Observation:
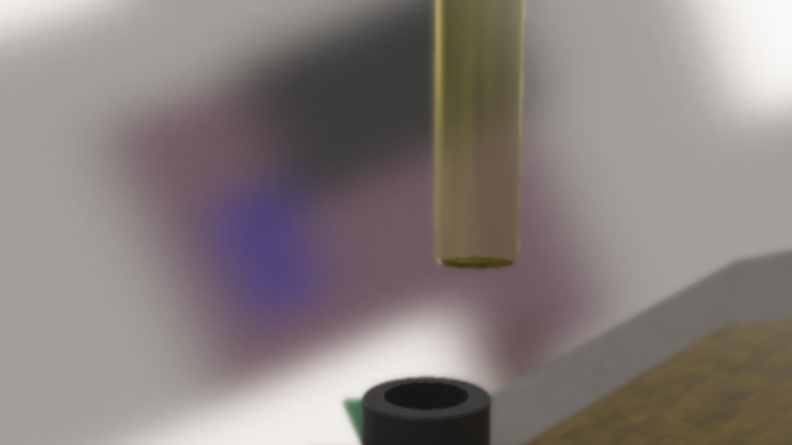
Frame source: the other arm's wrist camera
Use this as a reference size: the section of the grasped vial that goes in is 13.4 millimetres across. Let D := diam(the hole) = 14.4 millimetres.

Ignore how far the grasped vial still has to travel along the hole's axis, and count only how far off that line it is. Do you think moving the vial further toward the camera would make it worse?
Yes
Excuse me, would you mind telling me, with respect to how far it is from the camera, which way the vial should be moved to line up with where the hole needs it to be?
Farther from the camera
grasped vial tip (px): [476, 262]
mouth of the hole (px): [426, 395]
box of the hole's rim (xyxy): [383, 382, 468, 409]
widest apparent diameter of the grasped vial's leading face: 75 px
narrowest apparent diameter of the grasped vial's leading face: 12 px
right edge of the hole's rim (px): [468, 395]
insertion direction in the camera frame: [0.00, 0.98, 0.21]
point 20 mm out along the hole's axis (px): [426, 278]
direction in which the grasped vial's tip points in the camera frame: [0.00, 0.98, 0.21]
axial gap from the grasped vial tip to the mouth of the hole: 23.0 mm
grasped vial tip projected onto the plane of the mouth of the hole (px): [474, 399]
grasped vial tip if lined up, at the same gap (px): [426, 260]
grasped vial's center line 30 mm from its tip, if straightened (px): [478, 68]
